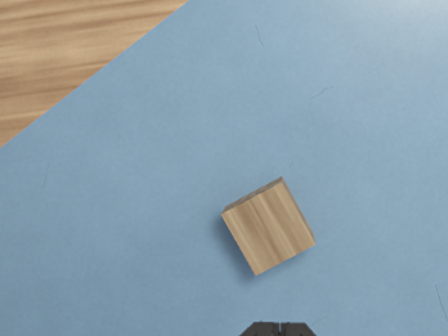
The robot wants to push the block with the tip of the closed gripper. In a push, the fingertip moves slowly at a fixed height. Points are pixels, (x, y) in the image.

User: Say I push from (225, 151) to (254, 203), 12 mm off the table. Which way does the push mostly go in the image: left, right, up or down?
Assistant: down

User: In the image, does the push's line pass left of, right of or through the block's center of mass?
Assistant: Through it

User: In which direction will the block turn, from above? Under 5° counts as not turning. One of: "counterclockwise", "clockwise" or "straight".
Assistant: straight
